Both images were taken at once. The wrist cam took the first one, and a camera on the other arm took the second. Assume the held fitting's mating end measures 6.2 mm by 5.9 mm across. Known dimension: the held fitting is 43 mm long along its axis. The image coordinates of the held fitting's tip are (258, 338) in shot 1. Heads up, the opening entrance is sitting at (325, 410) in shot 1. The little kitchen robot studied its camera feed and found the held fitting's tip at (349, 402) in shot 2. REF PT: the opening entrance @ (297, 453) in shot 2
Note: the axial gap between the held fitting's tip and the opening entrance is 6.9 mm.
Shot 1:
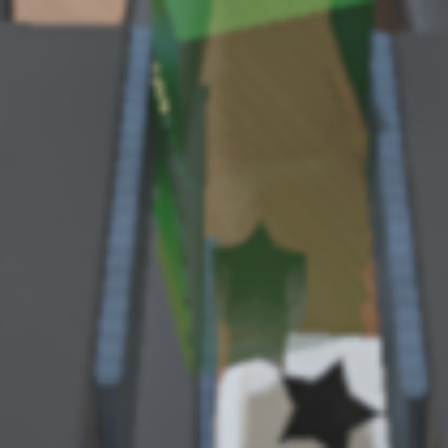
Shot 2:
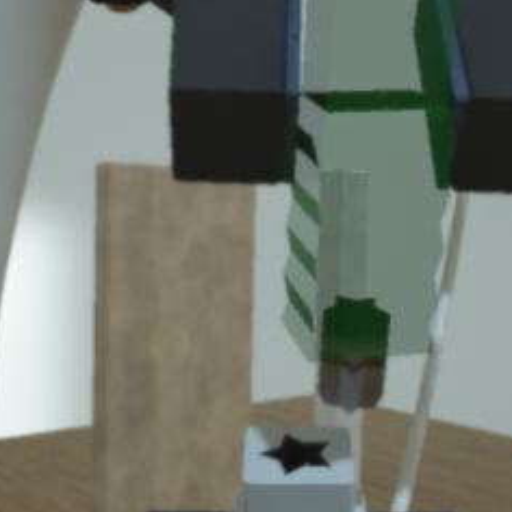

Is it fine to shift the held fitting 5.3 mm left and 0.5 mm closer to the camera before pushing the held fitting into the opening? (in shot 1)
Not yet. That move goes the wrong way. Tilt the held fitting's back end 4 degrees right, pivoting on its leading end. Turn it 16 degrees clockwise, as seen from its back end. Shift the held fitting 5.3 mm right and 0.5 mm closer to the camera. Then guide it straight in.
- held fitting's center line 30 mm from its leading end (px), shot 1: (258, 97)
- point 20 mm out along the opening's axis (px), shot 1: (353, 272)
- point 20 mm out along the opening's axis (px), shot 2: (294, 273)
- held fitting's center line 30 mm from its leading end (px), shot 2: (373, 99)
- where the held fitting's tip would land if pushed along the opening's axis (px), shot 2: (349, 462)
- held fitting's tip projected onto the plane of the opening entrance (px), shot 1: (252, 383)
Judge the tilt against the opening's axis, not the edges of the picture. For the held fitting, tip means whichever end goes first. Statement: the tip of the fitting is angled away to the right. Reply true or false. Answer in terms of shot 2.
false
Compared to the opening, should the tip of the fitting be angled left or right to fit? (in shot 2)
Right.
